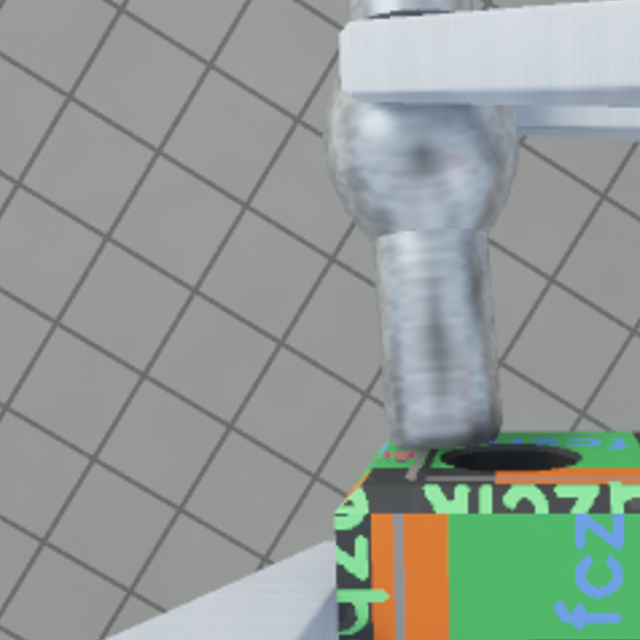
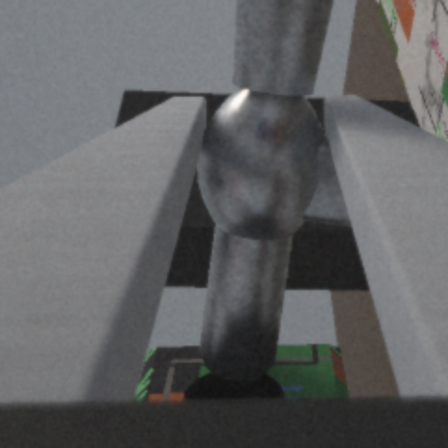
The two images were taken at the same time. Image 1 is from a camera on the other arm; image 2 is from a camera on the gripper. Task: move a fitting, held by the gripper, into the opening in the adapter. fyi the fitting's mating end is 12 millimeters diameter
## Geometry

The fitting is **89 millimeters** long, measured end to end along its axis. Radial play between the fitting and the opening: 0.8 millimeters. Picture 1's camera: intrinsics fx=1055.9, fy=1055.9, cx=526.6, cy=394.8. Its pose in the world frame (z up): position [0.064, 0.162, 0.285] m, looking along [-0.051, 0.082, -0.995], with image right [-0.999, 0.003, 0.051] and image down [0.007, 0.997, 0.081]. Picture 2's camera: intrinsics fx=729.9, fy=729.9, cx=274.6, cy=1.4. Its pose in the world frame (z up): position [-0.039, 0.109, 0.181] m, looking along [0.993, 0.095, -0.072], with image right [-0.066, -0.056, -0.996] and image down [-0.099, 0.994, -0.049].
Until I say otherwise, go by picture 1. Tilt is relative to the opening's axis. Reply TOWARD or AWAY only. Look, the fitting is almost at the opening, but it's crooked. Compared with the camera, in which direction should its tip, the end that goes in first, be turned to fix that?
AWAY
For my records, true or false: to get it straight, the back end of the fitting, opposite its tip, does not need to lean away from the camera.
True
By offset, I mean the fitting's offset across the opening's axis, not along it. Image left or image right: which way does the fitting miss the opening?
Image left
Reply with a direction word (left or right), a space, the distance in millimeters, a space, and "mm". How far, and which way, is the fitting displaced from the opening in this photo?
left 7 mm
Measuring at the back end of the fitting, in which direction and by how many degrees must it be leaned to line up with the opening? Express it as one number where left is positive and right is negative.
-4.3°
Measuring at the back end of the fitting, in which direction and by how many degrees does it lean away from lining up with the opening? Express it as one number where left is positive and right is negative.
+4.3°
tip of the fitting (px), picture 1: (446, 445)
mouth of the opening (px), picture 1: (511, 457)
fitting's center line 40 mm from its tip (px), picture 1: (415, 59)
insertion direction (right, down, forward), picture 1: [0.00, 0.99, 0.14]
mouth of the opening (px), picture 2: (233, 398)
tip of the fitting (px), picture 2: (236, 363)
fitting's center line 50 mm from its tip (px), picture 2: (278, 42)
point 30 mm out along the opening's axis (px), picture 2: (231, 198)
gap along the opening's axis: 0.1 cm
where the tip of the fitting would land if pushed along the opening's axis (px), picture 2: (236, 370)
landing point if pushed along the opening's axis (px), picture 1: (446, 456)
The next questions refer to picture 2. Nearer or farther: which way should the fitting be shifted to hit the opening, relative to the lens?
Nearer
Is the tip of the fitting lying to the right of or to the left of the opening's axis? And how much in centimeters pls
0.0 cm
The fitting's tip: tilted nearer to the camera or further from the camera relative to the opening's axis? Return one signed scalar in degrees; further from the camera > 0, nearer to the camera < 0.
-4.3
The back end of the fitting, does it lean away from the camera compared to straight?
Yes
